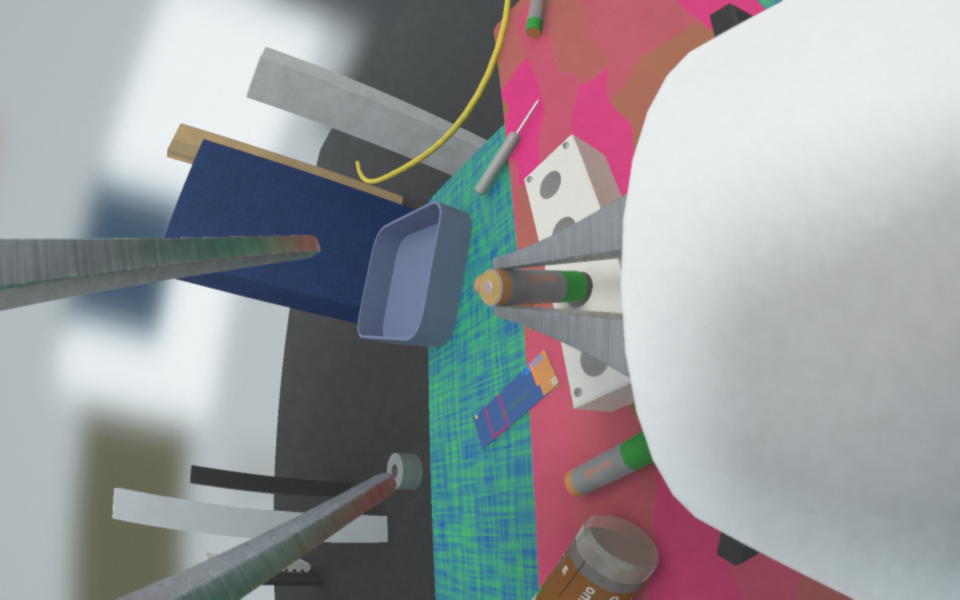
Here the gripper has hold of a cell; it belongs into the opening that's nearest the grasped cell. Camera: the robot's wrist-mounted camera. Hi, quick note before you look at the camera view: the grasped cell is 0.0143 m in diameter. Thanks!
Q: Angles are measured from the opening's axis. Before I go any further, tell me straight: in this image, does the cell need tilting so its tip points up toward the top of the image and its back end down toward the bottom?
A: No
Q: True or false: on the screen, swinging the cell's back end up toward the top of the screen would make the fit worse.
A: False
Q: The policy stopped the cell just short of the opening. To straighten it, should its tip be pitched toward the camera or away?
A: Its tip should be pitched toward the camera.
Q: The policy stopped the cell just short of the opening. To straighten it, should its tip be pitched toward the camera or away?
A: Its tip should be pitched toward the camera.
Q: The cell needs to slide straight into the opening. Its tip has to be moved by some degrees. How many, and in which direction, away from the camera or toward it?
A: 7 degrees, toward the camera.
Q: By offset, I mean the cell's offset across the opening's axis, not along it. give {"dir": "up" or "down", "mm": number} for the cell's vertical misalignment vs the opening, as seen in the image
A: {"dir": "up", "mm": 1.0}
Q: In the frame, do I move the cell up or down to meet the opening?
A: down
